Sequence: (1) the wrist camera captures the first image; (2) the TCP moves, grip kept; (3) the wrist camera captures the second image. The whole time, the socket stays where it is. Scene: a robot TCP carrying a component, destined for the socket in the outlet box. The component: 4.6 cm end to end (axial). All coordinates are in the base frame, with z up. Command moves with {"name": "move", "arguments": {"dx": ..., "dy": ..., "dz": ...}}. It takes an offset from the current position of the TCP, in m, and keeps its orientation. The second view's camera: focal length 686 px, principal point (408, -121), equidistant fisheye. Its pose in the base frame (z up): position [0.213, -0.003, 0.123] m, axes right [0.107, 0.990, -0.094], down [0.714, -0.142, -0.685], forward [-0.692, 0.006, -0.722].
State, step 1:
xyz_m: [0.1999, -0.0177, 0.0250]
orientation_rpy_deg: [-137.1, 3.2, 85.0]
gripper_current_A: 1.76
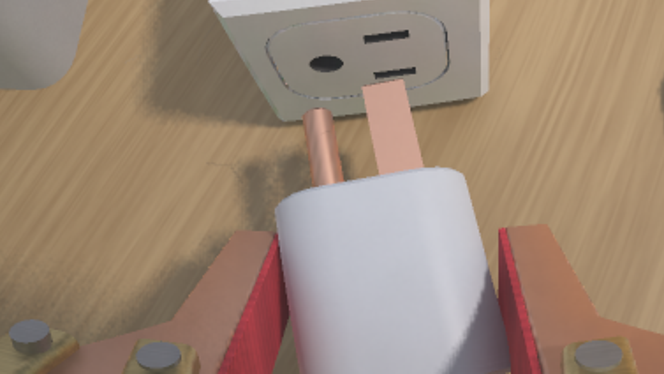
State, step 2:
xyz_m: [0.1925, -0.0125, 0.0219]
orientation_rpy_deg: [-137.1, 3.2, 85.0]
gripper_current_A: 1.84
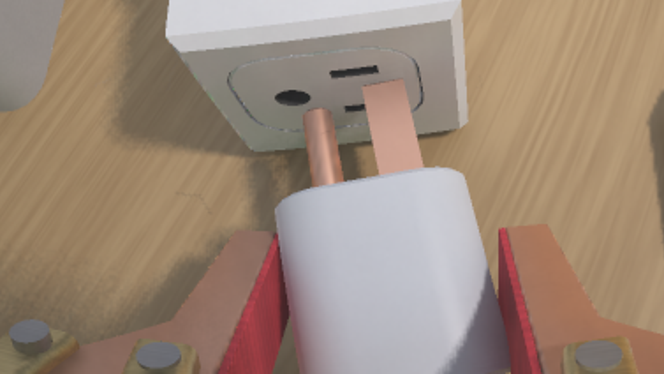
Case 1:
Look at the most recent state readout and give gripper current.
1.84 A
